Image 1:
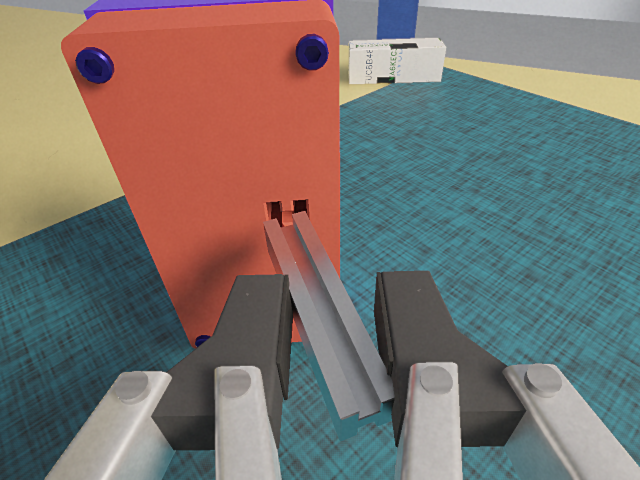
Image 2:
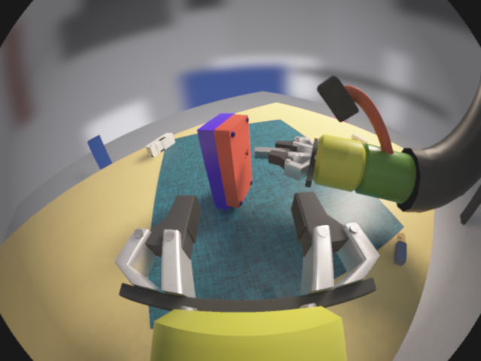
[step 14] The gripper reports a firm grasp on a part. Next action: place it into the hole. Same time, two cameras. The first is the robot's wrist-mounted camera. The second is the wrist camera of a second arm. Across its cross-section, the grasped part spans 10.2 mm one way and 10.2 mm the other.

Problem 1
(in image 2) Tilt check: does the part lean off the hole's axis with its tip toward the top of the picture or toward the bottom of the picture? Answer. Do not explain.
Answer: Down
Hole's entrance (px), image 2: (246, 154)
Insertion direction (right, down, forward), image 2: [-0.93, -0.17, 0.33]
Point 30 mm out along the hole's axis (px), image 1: (289, 307)
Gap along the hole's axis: 10.3 mm
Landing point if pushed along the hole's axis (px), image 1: (285, 205)
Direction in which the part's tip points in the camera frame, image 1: [-0.34, -0.67, 0.66]
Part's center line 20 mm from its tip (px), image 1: (313, 294)
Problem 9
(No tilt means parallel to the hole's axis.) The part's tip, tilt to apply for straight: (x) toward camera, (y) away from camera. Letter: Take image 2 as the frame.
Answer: y
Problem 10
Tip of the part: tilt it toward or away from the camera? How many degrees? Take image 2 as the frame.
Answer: Away, 16°
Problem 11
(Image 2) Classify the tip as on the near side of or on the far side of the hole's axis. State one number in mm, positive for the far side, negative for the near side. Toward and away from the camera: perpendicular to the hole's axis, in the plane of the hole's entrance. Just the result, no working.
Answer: -2.5
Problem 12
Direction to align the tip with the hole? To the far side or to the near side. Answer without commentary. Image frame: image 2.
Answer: Far side
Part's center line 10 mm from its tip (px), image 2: (262, 153)
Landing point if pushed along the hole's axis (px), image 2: (246, 151)
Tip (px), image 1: (285, 231)
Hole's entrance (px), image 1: (287, 218)
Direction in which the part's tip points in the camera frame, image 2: [-1.00, -0.05, 0.08]
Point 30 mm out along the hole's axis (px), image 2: (270, 157)
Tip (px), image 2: (254, 152)
